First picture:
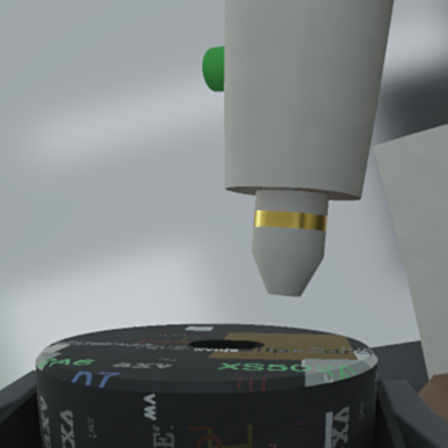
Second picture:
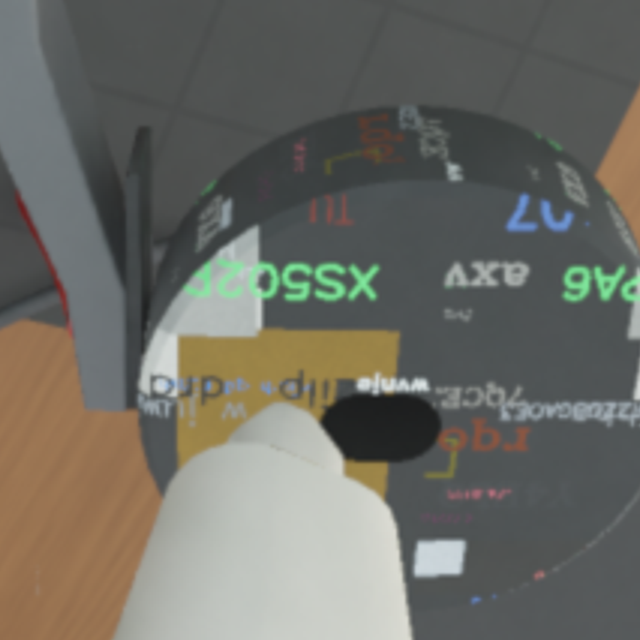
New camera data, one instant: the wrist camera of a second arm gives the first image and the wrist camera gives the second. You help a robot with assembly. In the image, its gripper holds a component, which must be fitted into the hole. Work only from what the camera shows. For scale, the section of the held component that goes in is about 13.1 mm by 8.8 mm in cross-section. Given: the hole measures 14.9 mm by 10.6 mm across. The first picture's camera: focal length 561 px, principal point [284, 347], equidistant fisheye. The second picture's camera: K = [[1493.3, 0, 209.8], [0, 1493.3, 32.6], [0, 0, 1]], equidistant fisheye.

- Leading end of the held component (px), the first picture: [284, 294]
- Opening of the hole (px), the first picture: [226, 344]
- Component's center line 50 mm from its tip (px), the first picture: [306, 22]
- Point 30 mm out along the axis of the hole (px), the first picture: [227, 188]
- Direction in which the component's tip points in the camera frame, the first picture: [-0.08, 0.98, 0.17]
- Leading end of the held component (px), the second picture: [289, 420]
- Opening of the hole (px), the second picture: [379, 428]
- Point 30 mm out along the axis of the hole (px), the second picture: [395, 601]
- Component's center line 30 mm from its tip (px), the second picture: [270, 608]
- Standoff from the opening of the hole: 10.5 mm
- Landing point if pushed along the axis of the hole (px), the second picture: [288, 366]
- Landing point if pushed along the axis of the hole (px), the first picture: [283, 354]
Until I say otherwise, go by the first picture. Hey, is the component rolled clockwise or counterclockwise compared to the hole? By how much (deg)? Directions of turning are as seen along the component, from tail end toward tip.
Clockwise, 25.3°
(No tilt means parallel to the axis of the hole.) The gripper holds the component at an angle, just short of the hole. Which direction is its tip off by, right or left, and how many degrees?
Left, 3.6 degrees
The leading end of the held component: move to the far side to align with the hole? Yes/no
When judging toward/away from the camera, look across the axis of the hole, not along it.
Yes
